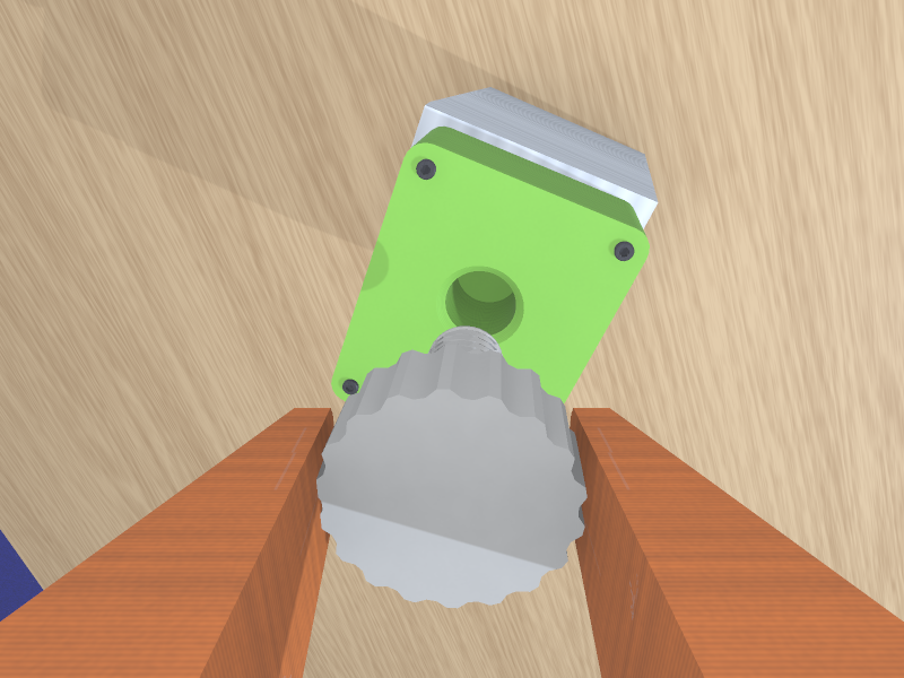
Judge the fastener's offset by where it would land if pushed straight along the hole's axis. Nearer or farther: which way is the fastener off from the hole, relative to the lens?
Farther
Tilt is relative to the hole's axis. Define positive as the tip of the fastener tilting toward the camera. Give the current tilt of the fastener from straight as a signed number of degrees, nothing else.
-3
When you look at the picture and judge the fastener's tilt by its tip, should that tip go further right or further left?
The tip should go further right.
